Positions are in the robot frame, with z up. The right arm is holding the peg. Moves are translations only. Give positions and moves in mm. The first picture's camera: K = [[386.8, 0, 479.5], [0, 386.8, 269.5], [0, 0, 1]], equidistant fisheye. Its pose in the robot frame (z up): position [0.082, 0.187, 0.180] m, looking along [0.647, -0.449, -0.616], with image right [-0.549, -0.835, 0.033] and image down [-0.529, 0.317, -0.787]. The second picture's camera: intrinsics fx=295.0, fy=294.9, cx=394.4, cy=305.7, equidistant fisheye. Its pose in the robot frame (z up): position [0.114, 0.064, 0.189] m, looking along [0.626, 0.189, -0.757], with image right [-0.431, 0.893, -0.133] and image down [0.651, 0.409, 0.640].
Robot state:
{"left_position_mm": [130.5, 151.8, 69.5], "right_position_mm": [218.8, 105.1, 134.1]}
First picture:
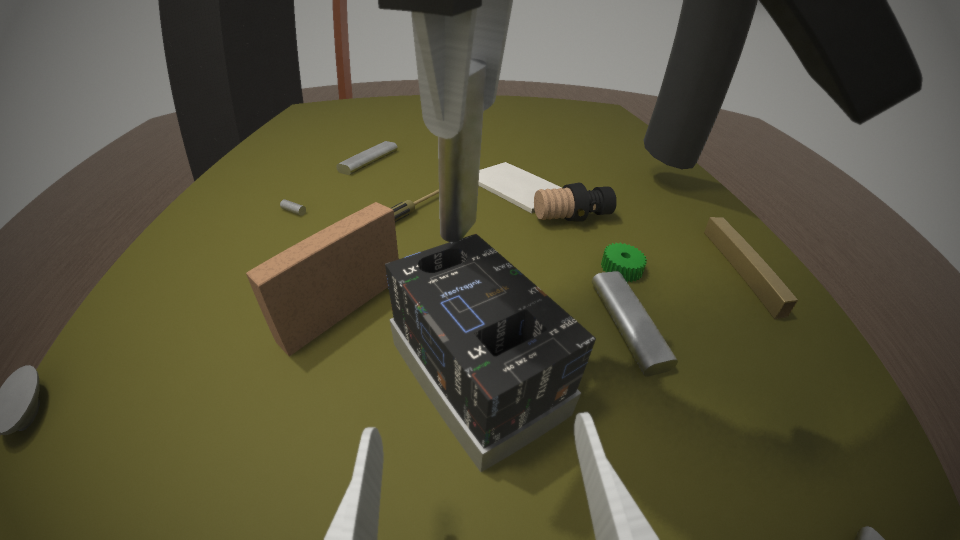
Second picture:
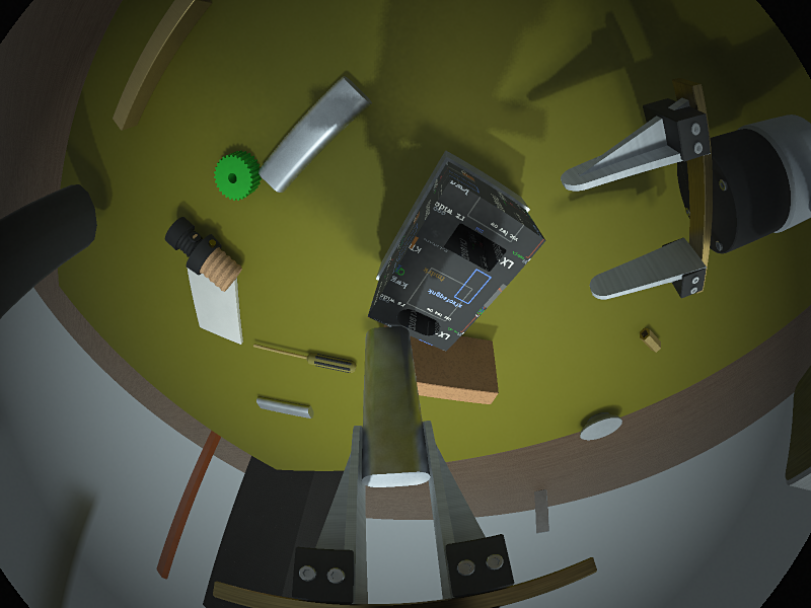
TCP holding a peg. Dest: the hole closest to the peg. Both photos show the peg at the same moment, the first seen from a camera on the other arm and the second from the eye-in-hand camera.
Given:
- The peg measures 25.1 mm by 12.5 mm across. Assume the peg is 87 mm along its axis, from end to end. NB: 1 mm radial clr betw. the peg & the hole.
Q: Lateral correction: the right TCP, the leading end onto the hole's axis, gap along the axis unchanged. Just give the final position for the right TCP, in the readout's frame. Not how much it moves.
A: [209.9, 119.5, 134.1]
